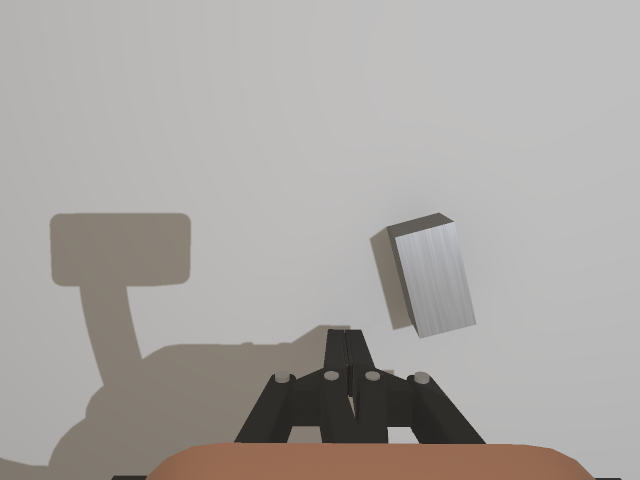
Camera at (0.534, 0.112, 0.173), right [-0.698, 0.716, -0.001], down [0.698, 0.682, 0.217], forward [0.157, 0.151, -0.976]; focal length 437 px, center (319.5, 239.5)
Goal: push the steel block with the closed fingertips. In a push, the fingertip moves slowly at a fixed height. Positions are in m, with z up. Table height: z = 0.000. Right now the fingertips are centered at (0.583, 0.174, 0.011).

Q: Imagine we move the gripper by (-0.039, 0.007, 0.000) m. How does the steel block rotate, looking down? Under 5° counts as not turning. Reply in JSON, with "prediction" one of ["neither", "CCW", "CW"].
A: {"prediction": "CCW"}

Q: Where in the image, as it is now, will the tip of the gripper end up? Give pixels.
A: (427, 288)

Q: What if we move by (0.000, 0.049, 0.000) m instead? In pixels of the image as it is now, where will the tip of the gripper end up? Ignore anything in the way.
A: (427, 419)

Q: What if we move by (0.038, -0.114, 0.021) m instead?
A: (21, 225)
